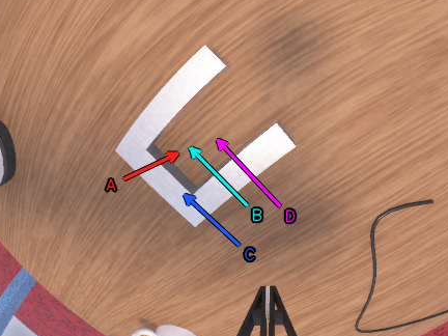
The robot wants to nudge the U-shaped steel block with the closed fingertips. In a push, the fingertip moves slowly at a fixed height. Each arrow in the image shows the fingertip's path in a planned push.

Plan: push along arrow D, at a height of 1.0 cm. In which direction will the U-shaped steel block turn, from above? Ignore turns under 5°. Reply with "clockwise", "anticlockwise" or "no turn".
anticlockwise
